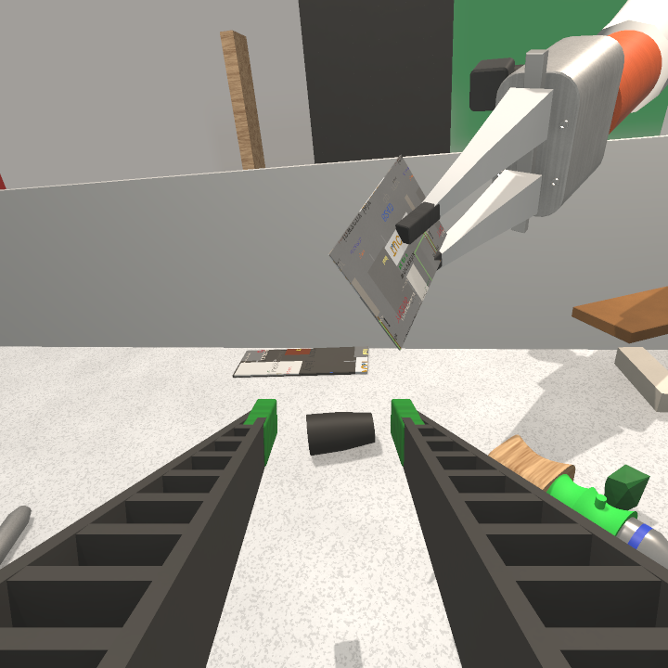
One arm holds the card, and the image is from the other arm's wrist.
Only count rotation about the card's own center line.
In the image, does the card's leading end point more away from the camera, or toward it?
Toward
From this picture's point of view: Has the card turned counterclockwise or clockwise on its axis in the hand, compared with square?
Counterclockwise
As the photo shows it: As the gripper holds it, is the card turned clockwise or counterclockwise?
Counterclockwise
